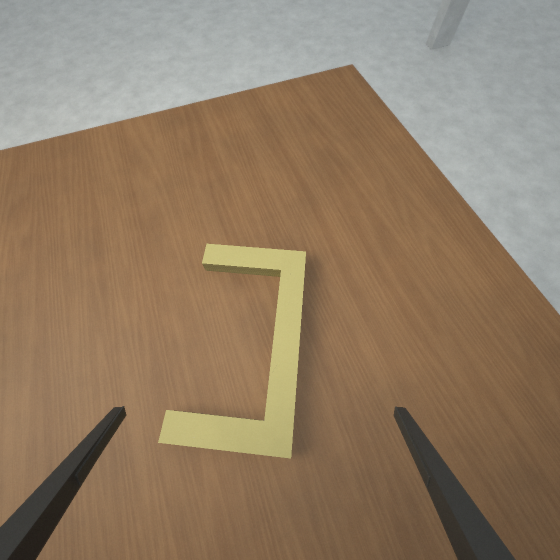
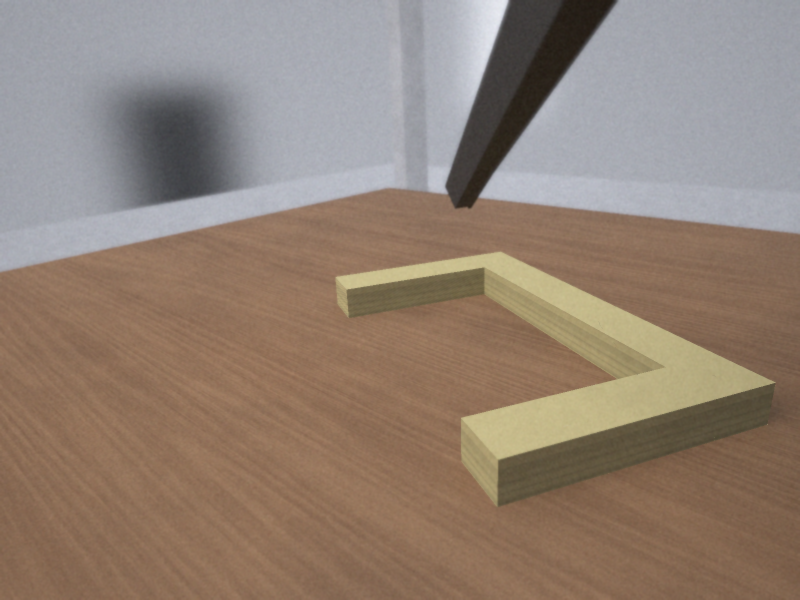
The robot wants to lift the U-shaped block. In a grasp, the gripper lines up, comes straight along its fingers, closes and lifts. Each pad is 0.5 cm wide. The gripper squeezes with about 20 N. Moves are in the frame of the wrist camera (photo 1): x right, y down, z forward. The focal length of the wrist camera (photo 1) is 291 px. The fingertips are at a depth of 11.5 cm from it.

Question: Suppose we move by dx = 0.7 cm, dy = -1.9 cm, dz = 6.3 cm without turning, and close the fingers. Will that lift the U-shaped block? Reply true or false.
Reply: true
